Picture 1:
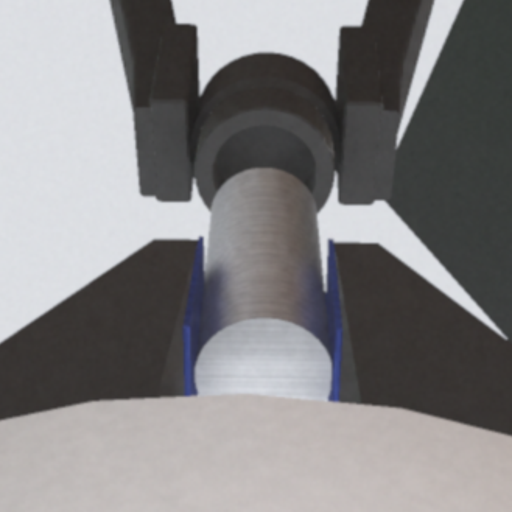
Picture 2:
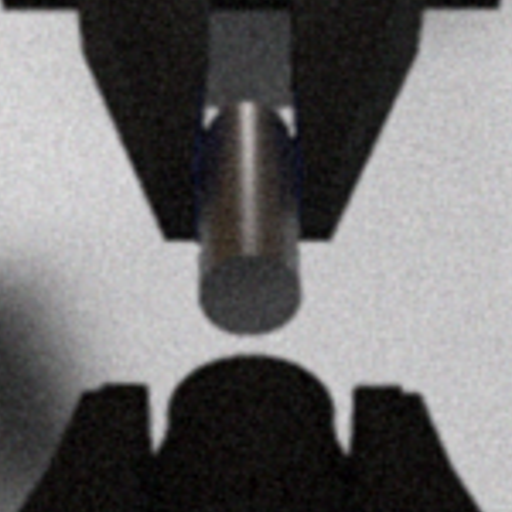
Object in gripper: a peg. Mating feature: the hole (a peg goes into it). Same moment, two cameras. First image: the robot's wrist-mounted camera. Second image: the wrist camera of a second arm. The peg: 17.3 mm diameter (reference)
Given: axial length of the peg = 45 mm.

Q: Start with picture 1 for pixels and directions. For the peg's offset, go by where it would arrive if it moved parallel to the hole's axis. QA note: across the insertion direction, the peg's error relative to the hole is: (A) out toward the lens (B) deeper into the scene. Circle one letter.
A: A
